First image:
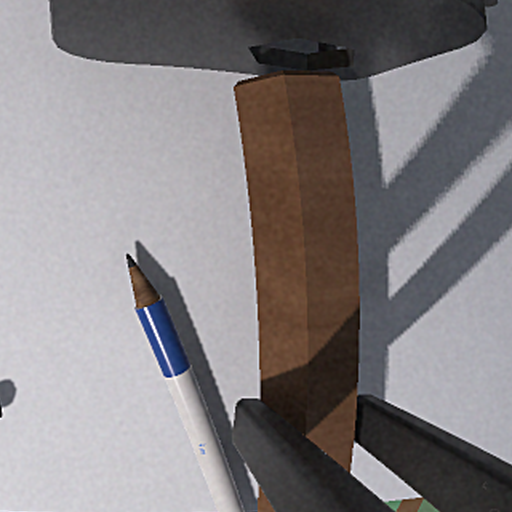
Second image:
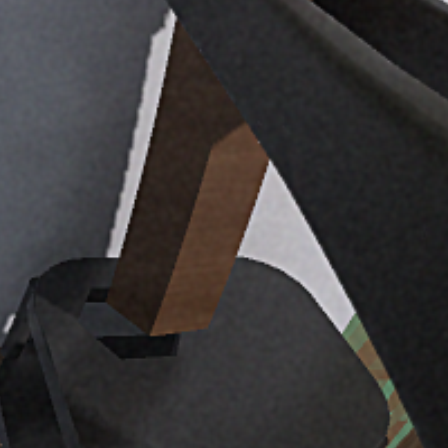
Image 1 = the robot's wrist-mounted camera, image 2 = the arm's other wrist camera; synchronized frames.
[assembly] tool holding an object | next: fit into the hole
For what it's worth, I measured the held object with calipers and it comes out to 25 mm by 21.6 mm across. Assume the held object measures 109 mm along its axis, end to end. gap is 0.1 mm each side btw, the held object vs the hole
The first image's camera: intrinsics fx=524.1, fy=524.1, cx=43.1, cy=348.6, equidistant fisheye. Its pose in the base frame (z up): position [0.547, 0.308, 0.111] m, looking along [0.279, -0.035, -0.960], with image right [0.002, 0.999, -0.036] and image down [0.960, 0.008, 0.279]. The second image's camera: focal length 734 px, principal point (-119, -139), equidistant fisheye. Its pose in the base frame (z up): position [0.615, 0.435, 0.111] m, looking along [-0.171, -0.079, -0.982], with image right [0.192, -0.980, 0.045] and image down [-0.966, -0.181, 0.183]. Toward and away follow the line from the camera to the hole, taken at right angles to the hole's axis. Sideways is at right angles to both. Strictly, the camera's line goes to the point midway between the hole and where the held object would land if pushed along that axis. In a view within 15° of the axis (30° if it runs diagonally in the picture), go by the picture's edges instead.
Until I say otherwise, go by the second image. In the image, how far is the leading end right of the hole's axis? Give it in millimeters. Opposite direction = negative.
3.4
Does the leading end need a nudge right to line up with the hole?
no
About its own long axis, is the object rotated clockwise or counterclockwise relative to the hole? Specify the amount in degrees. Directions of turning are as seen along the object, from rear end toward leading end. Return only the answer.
2 degrees clockwise
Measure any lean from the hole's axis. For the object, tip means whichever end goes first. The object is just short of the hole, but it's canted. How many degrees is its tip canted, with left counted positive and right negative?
-6°
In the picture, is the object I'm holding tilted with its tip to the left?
No
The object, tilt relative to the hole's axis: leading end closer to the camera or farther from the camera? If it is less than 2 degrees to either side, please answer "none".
farther
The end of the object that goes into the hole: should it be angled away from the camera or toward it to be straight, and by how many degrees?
Toward the camera, 6°
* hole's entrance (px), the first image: (303, 56)
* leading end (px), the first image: (287, 80)
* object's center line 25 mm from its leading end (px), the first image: (302, 199)
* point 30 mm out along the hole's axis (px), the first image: (304, 194)
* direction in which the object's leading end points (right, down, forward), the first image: [-0.14, -0.96, -0.26]
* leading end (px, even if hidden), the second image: (161, 300)
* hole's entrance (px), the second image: (132, 321)
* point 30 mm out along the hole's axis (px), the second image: (186, 209)
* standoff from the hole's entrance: 6.2 mm
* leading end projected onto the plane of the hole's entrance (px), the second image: (150, 321)
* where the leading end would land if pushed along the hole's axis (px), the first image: (285, 52)
